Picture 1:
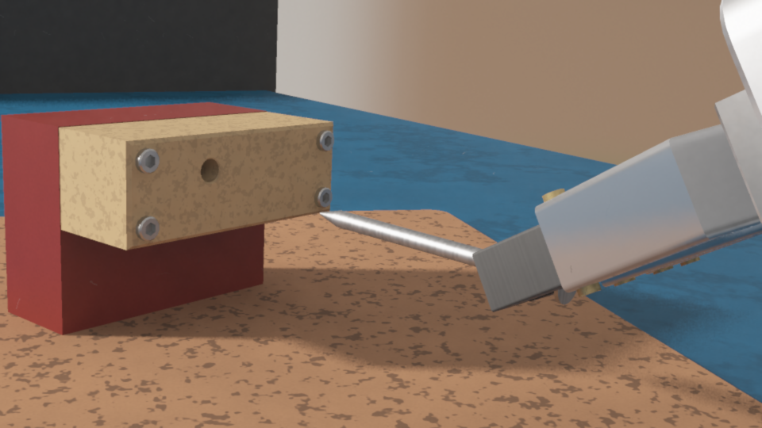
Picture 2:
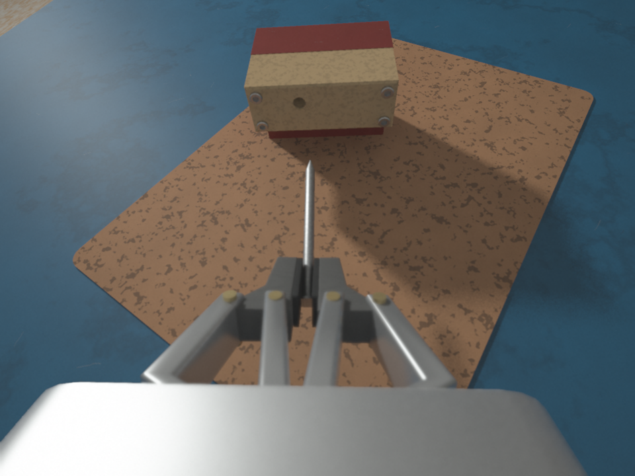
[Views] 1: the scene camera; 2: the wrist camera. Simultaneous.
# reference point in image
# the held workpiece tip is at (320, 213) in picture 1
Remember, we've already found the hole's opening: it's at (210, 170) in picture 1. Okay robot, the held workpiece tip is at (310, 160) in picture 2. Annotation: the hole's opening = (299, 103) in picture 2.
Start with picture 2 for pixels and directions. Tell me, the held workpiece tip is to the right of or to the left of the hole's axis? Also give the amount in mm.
right, 7 mm
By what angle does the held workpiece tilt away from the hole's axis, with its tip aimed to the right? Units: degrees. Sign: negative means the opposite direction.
-1
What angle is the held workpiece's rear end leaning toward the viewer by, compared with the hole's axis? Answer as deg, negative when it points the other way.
-2
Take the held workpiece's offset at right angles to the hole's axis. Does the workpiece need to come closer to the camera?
Yes.
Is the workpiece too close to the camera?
No.
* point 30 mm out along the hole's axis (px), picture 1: (285, 186)
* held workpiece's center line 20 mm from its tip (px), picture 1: (378, 229)
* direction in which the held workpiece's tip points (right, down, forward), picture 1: [-0.77, -0.21, 0.60]
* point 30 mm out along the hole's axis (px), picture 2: (296, 141)
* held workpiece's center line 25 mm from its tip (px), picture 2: (309, 200)
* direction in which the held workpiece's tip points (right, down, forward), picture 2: [0.00, -0.86, 0.52]
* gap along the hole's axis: 37 mm
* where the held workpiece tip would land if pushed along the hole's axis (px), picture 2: (312, 113)
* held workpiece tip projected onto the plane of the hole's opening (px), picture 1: (227, 192)
